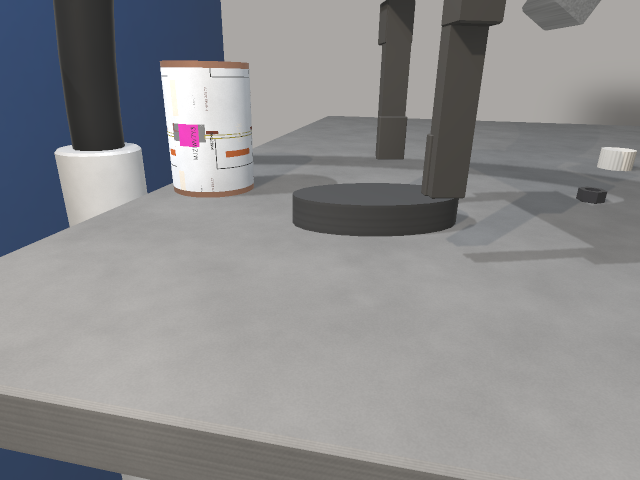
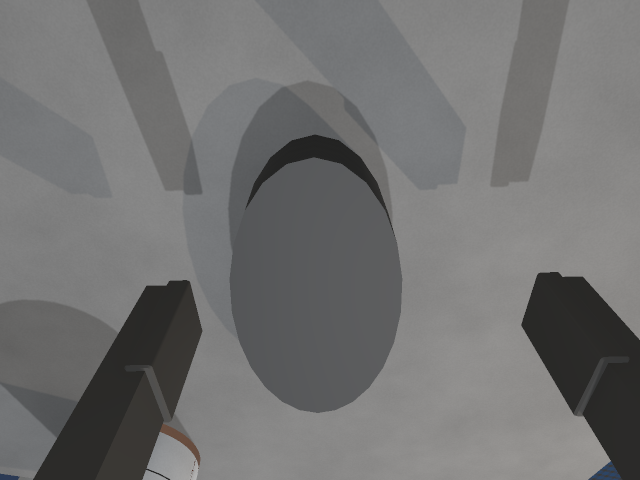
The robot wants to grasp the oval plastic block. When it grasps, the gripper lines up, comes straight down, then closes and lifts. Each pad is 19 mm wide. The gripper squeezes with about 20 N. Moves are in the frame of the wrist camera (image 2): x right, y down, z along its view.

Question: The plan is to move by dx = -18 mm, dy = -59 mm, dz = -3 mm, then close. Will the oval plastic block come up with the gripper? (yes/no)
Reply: no
